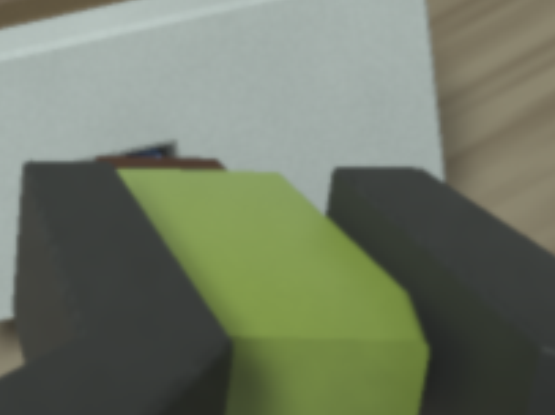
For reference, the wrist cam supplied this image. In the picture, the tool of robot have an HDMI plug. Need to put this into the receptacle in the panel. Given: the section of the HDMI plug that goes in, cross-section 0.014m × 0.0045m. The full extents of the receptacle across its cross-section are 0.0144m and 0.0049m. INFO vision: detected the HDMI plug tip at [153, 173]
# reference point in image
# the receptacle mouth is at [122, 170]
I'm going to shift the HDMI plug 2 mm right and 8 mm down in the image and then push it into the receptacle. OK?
No. Roll the HDMI plug 14 degrees counterclockwise, as seen from its tail end. Then make that move, and slide it straight in.
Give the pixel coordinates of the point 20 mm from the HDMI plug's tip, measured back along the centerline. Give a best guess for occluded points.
[221, 261]
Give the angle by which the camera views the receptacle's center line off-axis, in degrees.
29
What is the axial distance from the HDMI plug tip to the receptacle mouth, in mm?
17
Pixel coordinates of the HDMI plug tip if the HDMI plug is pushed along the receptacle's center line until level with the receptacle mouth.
[111, 118]
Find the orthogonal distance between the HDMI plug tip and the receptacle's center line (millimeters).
8
